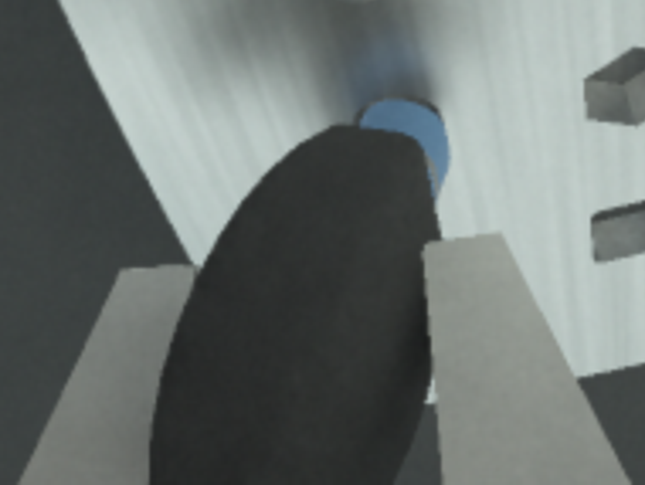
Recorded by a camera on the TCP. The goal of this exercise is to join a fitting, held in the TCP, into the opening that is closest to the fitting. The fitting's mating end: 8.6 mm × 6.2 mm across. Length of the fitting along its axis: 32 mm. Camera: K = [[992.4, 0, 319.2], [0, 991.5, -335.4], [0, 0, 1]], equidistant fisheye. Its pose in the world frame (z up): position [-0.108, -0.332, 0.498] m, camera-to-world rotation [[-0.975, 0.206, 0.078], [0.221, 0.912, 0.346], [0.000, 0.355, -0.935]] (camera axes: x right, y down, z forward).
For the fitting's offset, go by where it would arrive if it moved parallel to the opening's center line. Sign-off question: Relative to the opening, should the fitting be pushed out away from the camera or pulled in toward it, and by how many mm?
Out away from the camera, 1.3 mm

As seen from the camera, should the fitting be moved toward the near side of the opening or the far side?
far
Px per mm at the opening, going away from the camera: 8.7
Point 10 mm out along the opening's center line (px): (409, 242)

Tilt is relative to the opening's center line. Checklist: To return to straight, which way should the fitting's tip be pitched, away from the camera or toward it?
The tip should be pitched 3.2° away from the camera.

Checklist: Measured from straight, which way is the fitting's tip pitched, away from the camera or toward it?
The tip is pitched 3.2° toward the camera.

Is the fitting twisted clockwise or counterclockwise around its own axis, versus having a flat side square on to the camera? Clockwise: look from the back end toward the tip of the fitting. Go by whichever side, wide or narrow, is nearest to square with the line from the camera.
Counterclockwise
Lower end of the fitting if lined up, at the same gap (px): (401, 148)

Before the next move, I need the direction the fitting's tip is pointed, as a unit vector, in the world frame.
[-0.35, -0.01, -0.94]
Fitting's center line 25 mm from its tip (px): (282, 440)

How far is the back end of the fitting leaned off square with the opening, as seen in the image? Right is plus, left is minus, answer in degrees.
-20.5°

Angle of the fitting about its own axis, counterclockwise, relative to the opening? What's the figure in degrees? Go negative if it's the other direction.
-1.8
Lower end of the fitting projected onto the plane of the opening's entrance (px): (407, 124)
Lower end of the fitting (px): (408, 136)

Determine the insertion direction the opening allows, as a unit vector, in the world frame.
[0.00, 0.00, -1.00]

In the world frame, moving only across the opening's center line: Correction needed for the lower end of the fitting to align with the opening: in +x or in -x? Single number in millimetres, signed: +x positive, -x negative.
0.8
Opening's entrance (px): (400, 136)

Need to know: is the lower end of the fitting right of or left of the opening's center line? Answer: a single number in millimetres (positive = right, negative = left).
0.6

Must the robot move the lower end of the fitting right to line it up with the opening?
No

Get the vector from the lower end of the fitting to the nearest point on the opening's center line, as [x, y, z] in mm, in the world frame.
[0.8, 1.2, 0.0]
